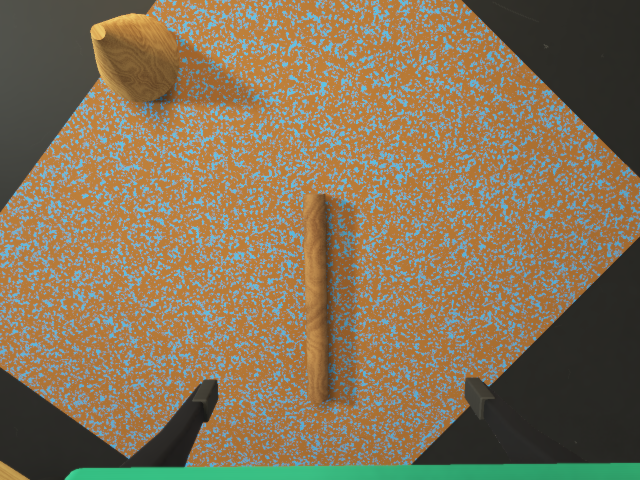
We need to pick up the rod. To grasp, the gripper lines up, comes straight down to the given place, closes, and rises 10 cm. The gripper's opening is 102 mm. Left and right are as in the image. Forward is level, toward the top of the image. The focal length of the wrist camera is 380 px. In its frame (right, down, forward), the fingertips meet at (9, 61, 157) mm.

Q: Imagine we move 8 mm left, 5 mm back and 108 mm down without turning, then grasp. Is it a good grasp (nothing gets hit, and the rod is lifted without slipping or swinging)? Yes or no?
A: No

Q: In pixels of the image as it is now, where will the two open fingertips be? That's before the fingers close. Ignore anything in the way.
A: (246, 310) and (392, 309)

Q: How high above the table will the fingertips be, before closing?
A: 27 mm

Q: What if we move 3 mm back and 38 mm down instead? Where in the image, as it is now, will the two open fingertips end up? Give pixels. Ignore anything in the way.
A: (237, 354) and (435, 353)

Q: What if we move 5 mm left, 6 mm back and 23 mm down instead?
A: (220, 374) and (434, 372)

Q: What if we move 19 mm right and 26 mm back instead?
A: (266, 445) and (506, 443)

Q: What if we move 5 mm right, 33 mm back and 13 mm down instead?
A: (240, 439) and (460, 437)
